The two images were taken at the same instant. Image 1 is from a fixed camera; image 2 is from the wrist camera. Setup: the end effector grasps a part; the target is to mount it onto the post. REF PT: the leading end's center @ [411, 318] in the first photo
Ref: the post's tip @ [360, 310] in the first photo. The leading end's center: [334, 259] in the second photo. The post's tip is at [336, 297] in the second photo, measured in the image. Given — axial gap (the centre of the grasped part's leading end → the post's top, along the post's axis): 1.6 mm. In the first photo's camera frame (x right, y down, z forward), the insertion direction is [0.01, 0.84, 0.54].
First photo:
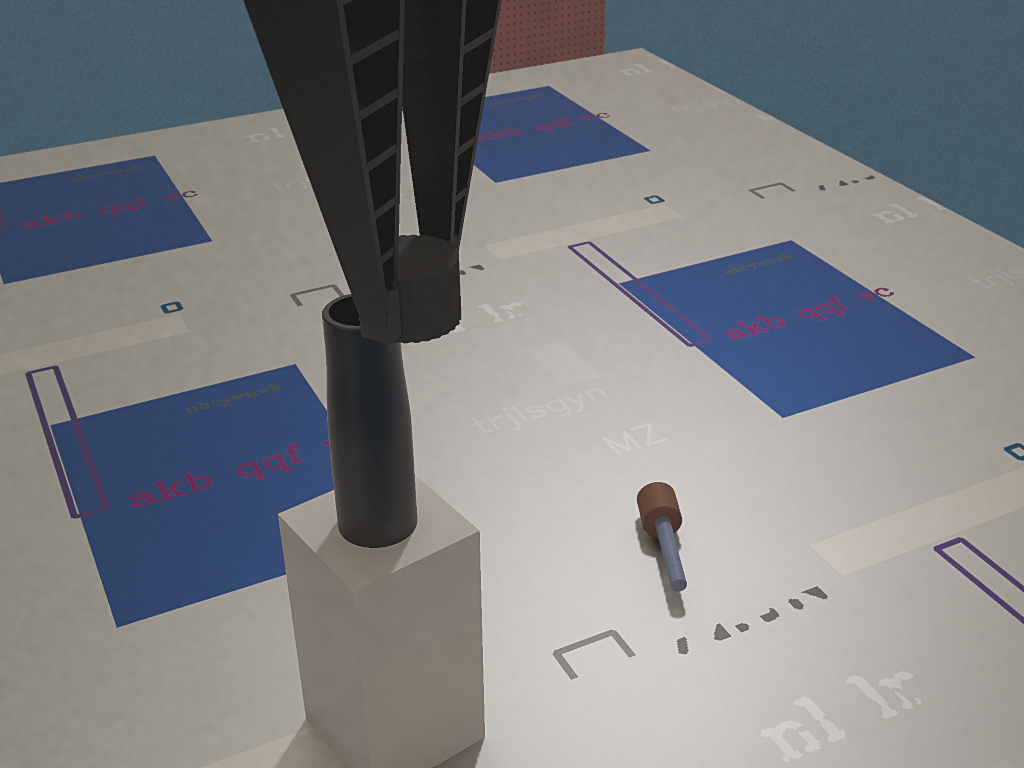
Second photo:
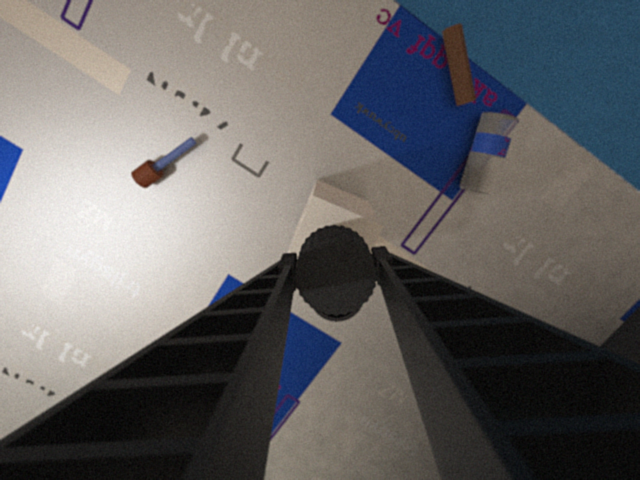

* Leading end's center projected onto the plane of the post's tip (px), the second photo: [334, 258]
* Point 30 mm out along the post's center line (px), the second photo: [339, 332]
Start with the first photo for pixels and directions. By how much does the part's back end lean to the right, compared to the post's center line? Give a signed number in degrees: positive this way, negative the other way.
-1
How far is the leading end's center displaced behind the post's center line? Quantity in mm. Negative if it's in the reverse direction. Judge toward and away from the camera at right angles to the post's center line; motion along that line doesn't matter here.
-9.8
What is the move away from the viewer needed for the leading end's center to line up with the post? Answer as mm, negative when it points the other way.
9.8
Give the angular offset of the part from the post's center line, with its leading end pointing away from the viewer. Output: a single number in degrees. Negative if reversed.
0
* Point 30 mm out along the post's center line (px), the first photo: [352, 221]
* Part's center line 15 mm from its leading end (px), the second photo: [335, 272]
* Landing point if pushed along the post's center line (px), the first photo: [411, 322]
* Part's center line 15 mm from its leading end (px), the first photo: [408, 274]
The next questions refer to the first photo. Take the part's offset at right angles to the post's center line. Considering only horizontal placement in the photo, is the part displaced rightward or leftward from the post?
It's displaced rightward.
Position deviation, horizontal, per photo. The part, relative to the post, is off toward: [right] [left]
Right
